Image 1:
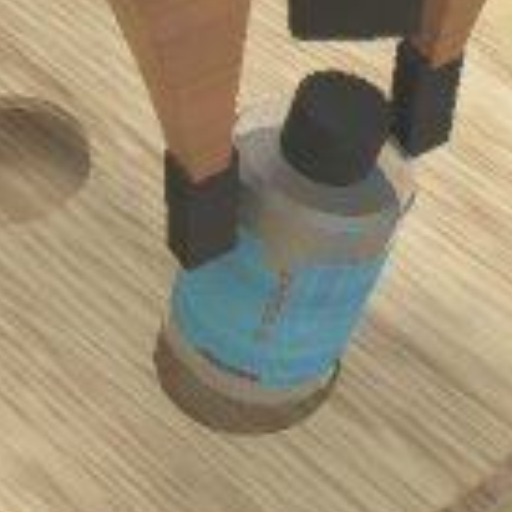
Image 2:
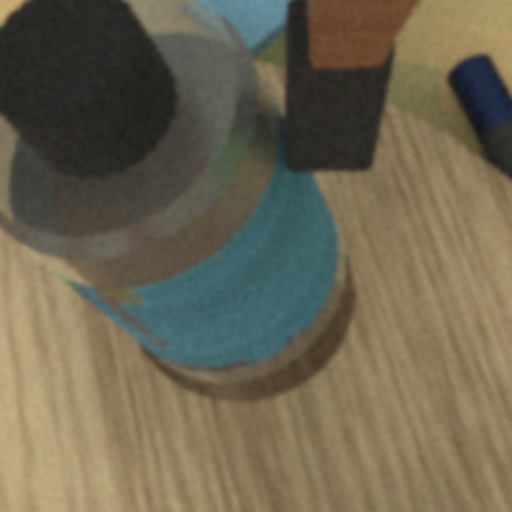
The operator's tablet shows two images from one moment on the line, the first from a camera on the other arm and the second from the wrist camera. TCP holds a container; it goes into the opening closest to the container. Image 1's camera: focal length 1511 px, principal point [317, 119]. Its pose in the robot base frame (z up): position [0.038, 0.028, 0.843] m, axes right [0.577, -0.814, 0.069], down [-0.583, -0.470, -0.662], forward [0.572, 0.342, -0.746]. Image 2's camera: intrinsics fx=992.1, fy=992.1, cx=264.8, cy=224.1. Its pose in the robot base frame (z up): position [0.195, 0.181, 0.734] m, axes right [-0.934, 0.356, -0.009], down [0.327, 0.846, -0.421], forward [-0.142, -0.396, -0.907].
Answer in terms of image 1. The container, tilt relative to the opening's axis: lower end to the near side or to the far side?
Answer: Near side
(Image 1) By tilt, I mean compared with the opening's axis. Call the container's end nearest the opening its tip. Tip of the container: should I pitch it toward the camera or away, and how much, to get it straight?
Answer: Away, 8°
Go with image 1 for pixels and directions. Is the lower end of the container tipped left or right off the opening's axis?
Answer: Left
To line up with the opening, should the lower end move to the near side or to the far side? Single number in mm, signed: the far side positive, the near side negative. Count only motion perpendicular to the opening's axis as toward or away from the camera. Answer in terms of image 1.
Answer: -0.1
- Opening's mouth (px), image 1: [247, 353]
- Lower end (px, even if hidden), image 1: [249, 338]
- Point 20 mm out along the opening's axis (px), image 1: [251, 297]
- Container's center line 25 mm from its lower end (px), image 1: [283, 254]
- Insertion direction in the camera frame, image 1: [-0.07, 0.66, 0.75]
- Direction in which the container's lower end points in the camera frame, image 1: [-0.29, 0.73, 0.62]
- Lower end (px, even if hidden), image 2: [239, 277]
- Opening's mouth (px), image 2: [240, 289]
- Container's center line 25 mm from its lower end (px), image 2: [186, 211]
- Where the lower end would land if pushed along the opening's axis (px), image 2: [240, 289]
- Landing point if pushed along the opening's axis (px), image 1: [248, 352]
